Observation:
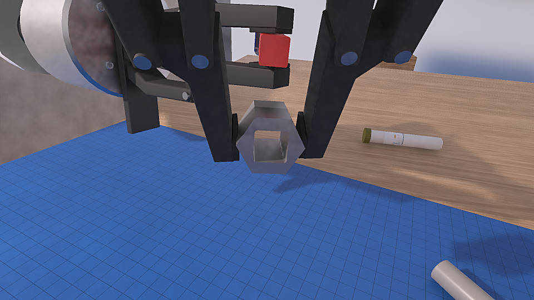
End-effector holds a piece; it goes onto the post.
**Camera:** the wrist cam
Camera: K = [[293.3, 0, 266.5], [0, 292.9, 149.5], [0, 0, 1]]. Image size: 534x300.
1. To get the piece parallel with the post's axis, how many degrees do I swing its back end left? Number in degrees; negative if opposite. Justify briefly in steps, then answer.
Leading end at (267, 125)
20 mm back along its center line: (270, 141)
If it were straight, that would be at (268, 141)
The difference has a component of 1.7 px right
At about 2.52 px/mm, that's 1.7 / 2.52 = 0.7 mm
Its back end leans asin(0.7 / 20) = 2° that way, so its leading end points left
Answer: 2
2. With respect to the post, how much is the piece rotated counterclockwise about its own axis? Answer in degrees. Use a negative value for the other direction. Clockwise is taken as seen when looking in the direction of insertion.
1
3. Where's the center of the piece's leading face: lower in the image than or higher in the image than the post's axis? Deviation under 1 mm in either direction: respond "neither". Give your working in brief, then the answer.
Leading end at (267, 125), post at (274, 51)
Gap along the axis ≈ 4.9 mm
Pushed straight on, it lands at (266, 121)
Its miss has a component of 70.3 px down in the image
Scale that way ≈ 2.21 px/mm
Offset = 70.3 / 2.21 = 31.8 mm
Answer: Lower
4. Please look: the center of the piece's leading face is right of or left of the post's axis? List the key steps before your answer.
Leading end at (267, 125), post at (274, 51)
Gap along the axis ≈ 4.9 mm
Pushed straight on, it lands at (266, 121)
Its miss has a component of 7.4 px left
Scale that way ≈ 2.21 px/mm
Offset = 7.4 / 2.21 = 3.3 mm
Answer: Left
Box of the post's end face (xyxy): [258, 34, 290, 67]
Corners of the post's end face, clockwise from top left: (260, 34), (290, 37), (287, 67), (258, 65)
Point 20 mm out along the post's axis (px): (277, 56)
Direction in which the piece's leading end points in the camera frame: [-0.06, -0.41, 0.91]
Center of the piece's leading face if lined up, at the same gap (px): (275, 52)
